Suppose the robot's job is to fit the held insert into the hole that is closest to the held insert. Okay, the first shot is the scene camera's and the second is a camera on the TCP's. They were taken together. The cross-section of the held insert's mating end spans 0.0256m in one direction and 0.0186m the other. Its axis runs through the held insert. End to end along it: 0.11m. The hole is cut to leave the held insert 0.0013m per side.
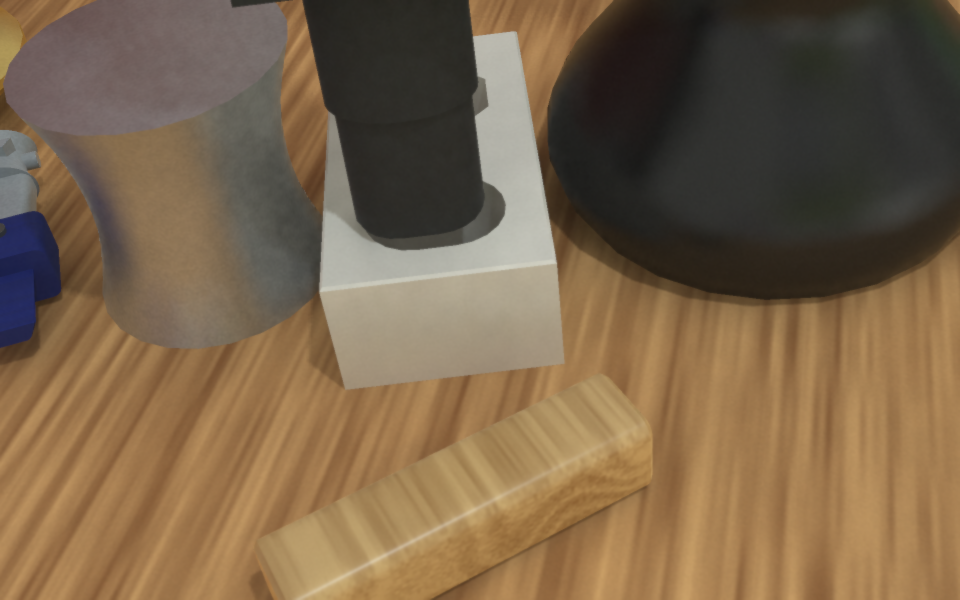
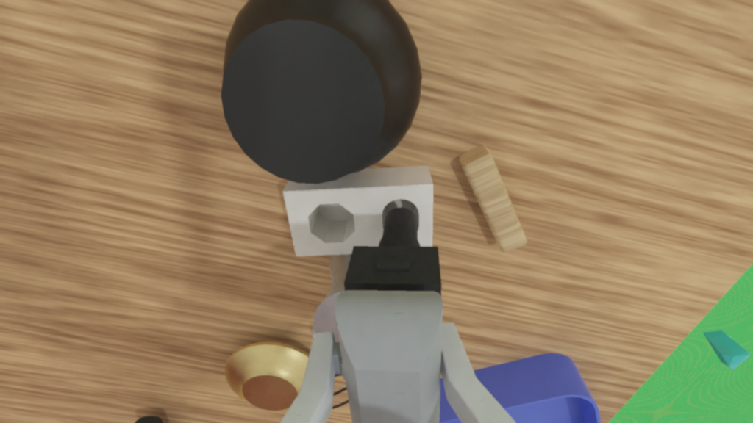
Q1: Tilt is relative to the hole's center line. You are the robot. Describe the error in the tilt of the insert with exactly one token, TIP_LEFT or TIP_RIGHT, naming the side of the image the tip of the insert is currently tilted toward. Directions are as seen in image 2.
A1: TIP_RIGHT
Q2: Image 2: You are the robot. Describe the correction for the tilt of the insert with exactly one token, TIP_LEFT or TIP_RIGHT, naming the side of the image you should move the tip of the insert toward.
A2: TIP_LEFT
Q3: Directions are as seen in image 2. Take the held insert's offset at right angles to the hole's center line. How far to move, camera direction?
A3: 2.7 mm toward the camera.
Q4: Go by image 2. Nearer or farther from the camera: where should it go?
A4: nearer
